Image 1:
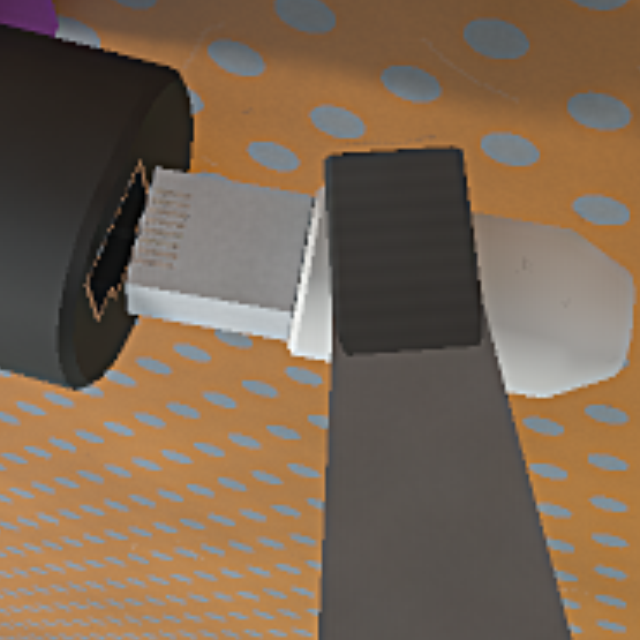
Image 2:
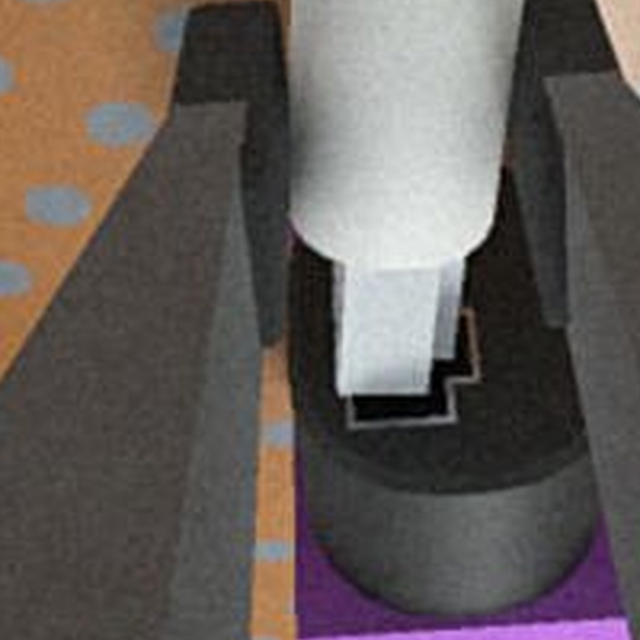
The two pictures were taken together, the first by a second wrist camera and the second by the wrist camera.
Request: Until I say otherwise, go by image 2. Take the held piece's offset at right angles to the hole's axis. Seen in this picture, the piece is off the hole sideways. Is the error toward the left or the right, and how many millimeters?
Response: Toward the left, 1.4 mm
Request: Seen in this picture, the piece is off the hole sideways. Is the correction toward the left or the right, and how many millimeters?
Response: Toward the right, 1.4 mm
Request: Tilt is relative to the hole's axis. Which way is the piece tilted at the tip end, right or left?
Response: Left
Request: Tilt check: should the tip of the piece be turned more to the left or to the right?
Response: right
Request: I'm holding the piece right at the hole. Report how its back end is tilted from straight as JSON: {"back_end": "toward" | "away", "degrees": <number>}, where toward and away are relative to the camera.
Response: {"back_end": "away", "degrees": 8}
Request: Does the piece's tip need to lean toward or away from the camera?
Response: It needs to lean away from the camera.
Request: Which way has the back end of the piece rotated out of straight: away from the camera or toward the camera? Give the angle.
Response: Away from the camera, 8°
